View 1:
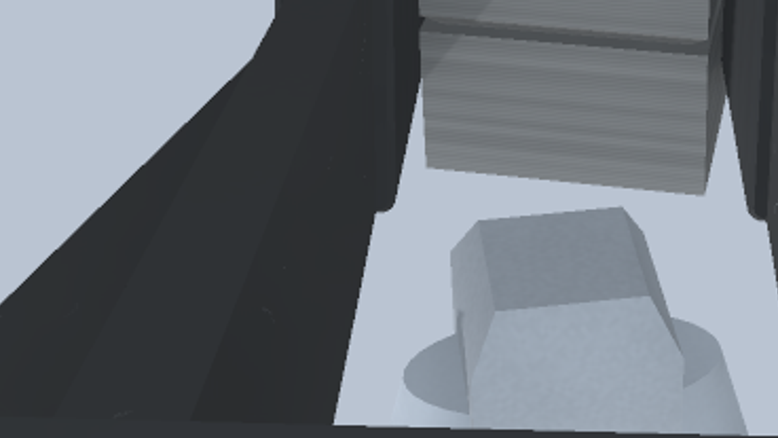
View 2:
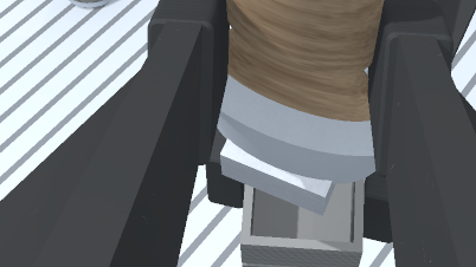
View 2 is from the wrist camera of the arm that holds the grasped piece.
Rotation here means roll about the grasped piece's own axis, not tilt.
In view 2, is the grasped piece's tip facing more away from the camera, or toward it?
Away
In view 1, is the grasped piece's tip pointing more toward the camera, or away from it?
Toward
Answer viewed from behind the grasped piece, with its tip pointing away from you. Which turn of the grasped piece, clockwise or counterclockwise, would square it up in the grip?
Counterclockwise
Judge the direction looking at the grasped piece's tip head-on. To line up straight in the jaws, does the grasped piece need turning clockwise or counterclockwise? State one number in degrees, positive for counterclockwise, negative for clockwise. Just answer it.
-19
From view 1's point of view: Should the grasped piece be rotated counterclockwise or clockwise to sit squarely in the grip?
Clockwise
